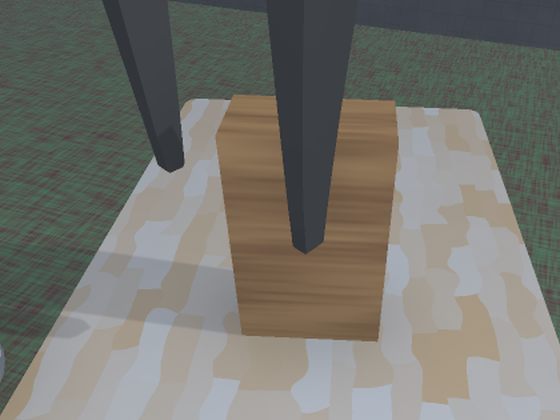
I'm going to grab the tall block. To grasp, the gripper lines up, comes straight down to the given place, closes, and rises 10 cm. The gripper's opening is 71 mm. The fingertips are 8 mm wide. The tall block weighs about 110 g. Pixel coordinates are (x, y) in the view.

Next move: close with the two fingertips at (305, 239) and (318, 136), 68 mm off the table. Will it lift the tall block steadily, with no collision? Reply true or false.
true
